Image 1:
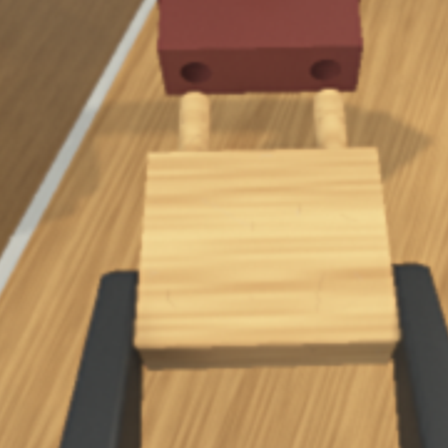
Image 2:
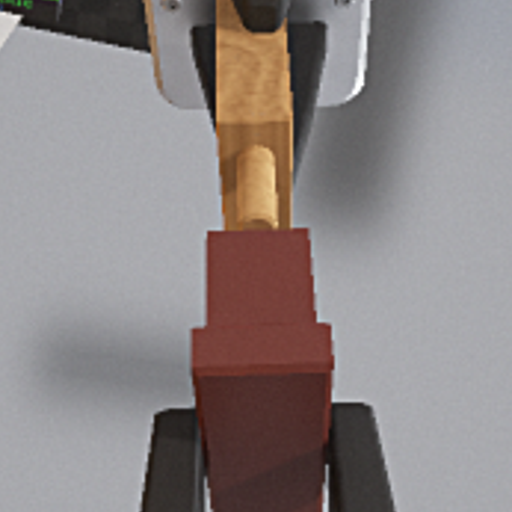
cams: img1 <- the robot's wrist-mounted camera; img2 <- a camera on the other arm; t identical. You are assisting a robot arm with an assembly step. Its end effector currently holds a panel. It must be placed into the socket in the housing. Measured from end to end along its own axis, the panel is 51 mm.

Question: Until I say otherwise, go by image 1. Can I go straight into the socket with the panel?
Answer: Yes. It's lined up and straight, so push it straight in.
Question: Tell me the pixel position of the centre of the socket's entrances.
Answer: x=260, y=71
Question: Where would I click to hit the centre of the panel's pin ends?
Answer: x=261, y=98
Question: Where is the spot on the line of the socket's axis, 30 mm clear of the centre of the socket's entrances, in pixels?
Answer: x=264, y=202
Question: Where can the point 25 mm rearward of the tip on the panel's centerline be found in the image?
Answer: x=264, y=211
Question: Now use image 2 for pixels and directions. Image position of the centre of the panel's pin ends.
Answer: x=259, y=287
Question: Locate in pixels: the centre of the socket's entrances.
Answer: x=260, y=320
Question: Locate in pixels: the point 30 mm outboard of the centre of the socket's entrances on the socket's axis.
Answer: x=256, y=184
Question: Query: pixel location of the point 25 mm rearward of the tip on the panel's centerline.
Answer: x=256, y=178
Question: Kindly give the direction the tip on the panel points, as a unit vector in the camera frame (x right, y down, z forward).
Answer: [0.04, 0.79, -0.62]
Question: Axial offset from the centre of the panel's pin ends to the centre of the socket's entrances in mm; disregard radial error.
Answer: 6.6 mm
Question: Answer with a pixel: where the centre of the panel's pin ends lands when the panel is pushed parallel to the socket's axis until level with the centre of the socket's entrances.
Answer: x=260, y=320
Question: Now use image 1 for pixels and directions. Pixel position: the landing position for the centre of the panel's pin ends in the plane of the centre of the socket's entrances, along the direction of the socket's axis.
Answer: x=260, y=71
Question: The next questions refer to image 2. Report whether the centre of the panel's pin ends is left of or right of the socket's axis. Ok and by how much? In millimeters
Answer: 0.0 mm
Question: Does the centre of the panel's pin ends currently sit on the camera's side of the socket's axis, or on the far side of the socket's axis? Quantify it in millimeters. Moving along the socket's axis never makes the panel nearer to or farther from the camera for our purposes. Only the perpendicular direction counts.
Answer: 0.0 mm
